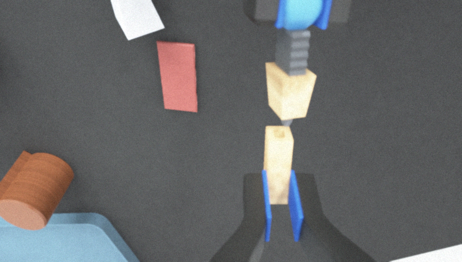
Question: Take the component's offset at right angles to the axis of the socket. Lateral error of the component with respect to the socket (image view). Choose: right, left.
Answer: Right
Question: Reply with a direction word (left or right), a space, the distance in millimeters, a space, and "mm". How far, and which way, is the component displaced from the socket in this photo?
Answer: right 2 mm
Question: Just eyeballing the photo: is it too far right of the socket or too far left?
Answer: It's too far right.
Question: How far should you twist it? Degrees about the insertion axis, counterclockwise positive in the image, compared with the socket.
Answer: -15
